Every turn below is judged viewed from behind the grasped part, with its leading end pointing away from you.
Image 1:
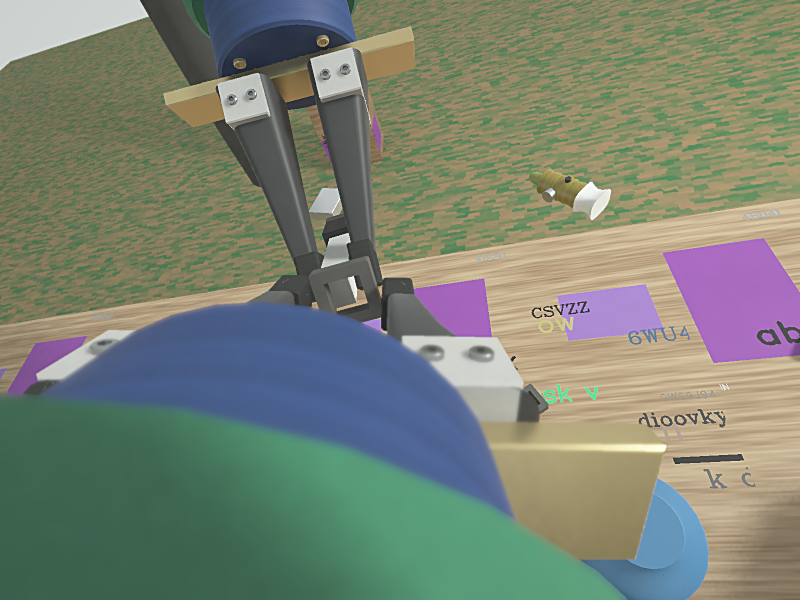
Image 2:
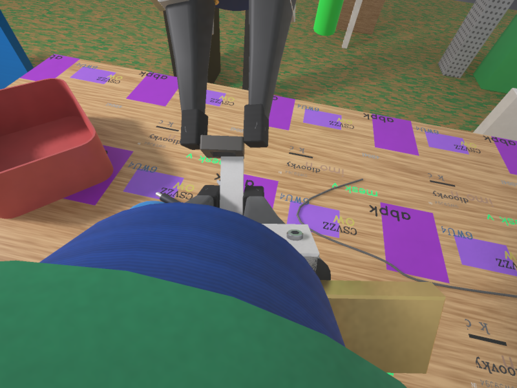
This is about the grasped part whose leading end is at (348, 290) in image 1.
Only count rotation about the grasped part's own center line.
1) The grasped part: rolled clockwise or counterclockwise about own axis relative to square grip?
Counterclockwise
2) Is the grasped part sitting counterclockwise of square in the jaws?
Yes
